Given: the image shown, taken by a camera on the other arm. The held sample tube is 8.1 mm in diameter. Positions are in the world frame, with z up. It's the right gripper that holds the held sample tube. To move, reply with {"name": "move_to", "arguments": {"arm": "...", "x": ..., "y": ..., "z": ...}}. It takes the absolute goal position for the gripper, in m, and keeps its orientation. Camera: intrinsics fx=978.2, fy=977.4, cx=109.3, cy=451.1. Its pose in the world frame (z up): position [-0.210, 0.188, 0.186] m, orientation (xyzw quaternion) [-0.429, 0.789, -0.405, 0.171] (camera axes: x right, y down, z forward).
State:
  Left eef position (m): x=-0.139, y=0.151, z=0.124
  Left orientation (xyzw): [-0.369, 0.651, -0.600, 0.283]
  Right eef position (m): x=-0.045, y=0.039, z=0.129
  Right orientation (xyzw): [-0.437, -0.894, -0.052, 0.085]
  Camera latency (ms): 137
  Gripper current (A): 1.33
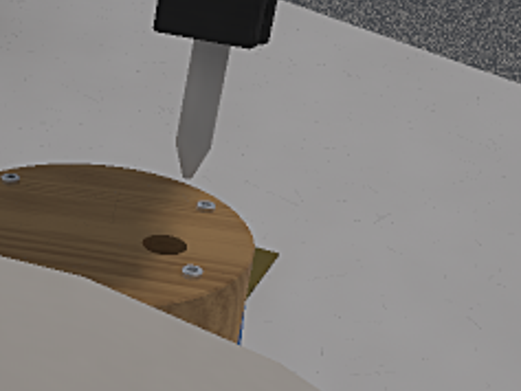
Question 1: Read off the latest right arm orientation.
[-0.437, -0.894, -0.052, 0.085]
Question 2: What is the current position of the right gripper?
x=-0.045, y=0.039, z=0.129
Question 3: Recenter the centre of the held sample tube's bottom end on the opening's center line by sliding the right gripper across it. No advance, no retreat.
{"name": "move_to", "arguments": {"arm": "right", "x": -0.042, "y": 0.041, "z": 0.129}}
